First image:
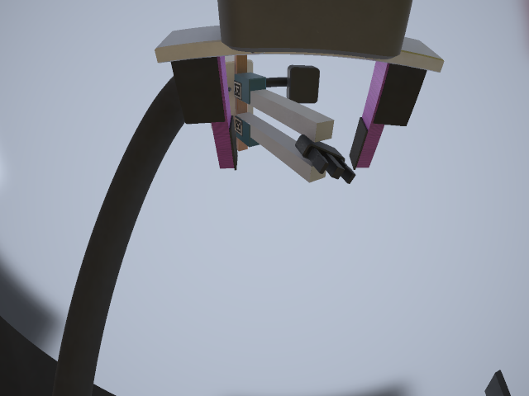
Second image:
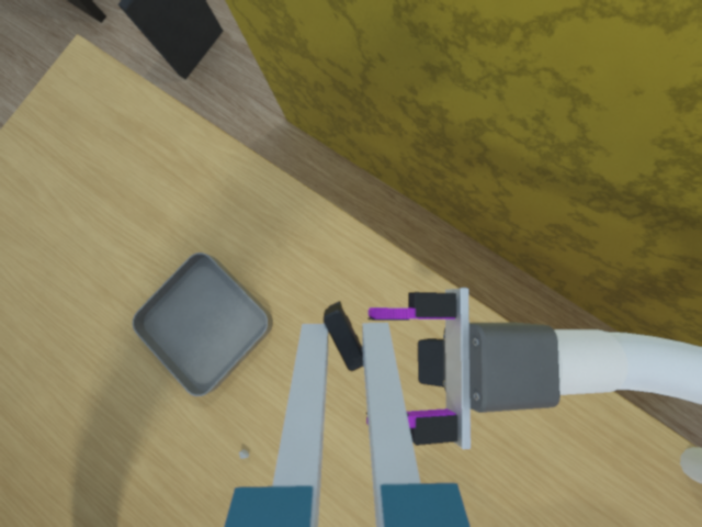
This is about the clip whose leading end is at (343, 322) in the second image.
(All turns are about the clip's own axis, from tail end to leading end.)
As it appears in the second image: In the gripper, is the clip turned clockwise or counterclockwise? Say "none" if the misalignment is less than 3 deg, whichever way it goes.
counterclockwise

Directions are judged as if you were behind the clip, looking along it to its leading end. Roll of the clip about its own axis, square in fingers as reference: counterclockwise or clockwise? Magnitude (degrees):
counterclockwise, 25 deg

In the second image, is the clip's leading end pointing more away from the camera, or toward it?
away
